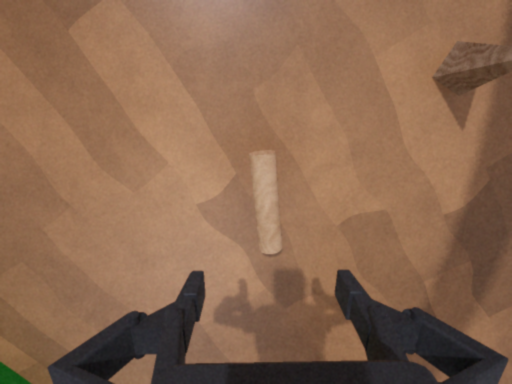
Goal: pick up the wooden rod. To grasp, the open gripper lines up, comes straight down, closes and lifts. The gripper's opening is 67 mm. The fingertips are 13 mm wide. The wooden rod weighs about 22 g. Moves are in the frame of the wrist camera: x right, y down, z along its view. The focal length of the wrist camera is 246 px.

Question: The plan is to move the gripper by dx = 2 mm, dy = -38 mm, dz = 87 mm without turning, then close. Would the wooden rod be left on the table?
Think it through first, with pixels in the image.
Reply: Open fingertips: [228, 201] and [305, 201]
Their height above the table: 20 mm
Way in: clear.
The fingers overlap it by 2 mm from their tips.
They meet a corner or a slope.
That's too steep for friction to hold.
Answer: Yes.

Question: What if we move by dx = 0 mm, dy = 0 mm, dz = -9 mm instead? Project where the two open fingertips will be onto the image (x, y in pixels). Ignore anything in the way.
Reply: [201, 289] and [341, 288]

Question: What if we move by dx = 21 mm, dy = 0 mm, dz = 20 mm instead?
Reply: [247, 270] and [359, 269]

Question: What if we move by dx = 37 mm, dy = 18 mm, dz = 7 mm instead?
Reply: [276, 311] and [399, 309]

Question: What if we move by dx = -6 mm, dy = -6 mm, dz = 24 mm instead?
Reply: [203, 259] and [313, 258]

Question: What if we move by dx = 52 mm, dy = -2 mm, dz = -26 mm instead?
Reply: [321, 301] and [483, 299]

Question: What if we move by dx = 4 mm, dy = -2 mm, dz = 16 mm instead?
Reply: [218, 268] and [333, 267]

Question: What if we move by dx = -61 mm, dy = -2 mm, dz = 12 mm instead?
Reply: [101, 271] and [220, 270]

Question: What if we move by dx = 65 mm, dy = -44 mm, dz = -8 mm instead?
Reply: [338, 197] and [476, 197]
